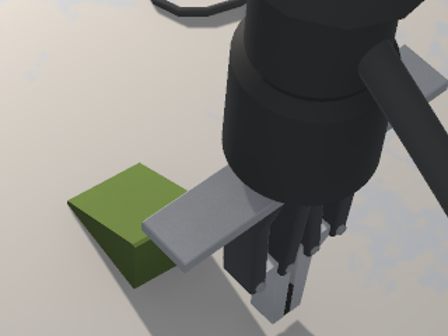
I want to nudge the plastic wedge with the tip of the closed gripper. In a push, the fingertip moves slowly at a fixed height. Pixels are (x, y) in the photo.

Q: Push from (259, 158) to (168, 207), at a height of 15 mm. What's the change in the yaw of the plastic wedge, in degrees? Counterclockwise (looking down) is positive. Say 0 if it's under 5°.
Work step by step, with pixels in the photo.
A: In the photo, it goes mostly left.
The center of mass is at (146, 223).
The push's line passes through the center of mass.
Pushing left, through the center of mass, slides it with almost no turn.
Answer: 0
